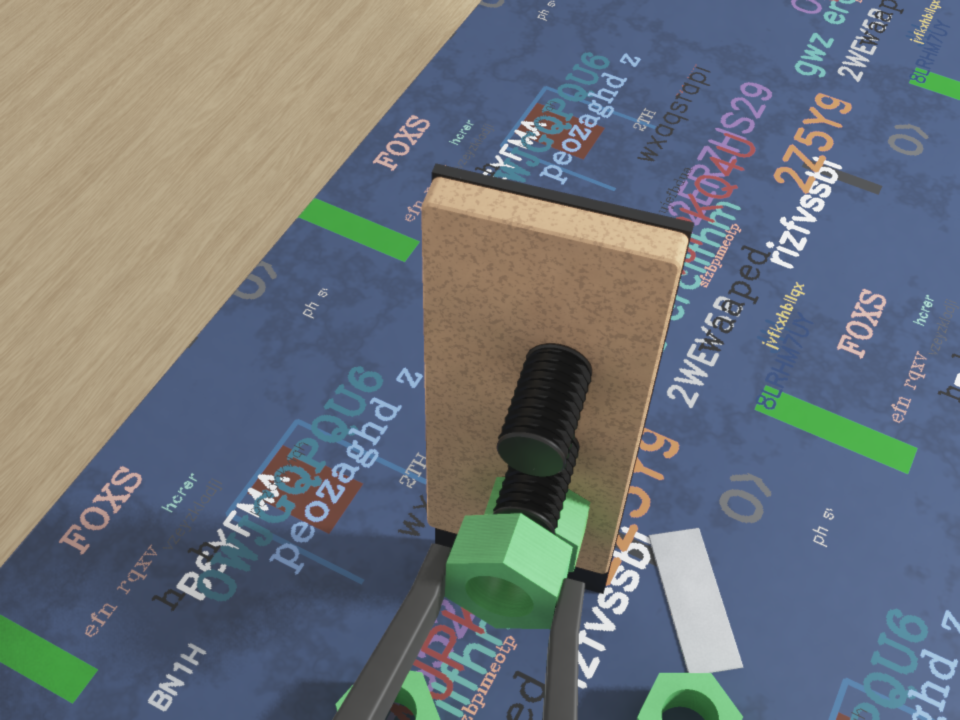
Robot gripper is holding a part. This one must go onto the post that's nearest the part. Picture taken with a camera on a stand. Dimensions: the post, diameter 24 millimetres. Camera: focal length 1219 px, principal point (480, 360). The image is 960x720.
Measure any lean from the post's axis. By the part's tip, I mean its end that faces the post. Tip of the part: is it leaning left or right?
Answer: Right.
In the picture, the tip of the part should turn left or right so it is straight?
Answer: left
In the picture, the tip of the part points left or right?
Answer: right
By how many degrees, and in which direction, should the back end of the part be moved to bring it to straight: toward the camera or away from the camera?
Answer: 4.0°, away from the camera
